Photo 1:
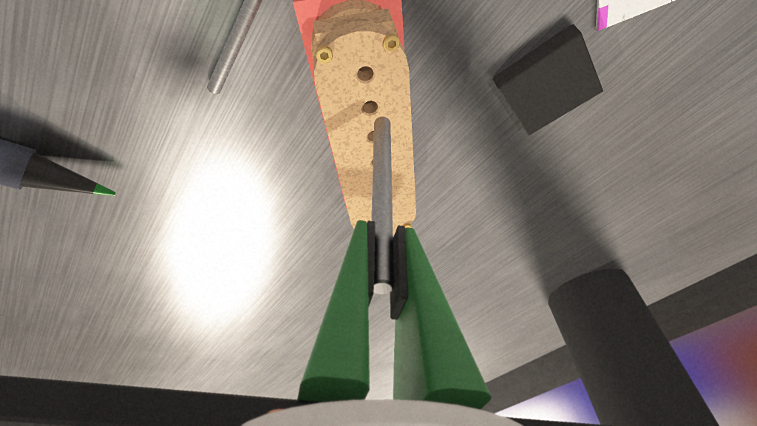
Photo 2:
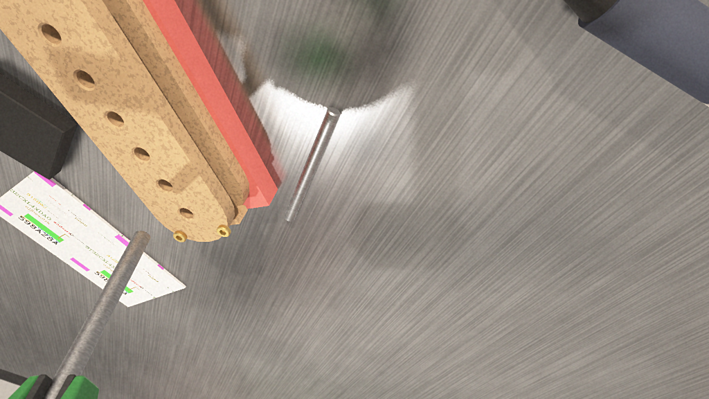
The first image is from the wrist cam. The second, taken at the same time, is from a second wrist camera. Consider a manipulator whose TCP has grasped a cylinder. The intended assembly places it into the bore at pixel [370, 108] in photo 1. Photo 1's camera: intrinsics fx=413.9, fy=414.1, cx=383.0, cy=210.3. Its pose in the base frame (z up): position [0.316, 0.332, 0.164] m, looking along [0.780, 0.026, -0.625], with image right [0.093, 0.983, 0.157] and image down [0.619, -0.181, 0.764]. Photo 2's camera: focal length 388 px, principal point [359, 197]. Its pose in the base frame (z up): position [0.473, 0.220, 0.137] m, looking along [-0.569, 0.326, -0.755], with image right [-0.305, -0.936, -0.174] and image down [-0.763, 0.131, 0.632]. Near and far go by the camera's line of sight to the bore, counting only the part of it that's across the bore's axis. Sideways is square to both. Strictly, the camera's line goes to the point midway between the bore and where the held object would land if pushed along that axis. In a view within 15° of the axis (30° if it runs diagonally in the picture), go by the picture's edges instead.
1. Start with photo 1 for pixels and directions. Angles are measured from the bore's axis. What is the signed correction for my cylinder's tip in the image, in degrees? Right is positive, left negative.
-8°

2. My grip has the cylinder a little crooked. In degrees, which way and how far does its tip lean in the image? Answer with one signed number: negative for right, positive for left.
-8°

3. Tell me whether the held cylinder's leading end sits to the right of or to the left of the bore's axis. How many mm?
Right, 3 mm

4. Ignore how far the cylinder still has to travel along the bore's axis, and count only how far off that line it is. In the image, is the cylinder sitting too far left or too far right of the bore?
Right

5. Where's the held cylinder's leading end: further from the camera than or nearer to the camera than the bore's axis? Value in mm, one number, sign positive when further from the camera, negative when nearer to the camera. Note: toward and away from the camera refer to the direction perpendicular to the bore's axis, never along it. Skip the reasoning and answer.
-7

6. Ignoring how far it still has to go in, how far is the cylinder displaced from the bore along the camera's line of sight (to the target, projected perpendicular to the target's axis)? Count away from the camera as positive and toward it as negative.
-7 mm

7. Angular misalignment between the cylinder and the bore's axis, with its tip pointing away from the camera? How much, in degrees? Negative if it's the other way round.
7
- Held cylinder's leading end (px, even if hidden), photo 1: [382, 122]
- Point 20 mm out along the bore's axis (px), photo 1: [378, 142]
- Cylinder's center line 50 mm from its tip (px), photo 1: [382, 233]
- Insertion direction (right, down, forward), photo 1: [-0.16, -0.76, 0.63]
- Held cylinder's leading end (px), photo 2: [143, 234]
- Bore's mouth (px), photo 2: [164, 186]
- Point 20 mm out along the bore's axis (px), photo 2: [132, 221]
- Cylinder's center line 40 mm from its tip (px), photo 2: [86, 340]
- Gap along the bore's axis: 19 mm
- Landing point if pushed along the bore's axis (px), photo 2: [171, 201]
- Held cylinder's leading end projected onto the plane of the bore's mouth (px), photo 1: [374, 90]
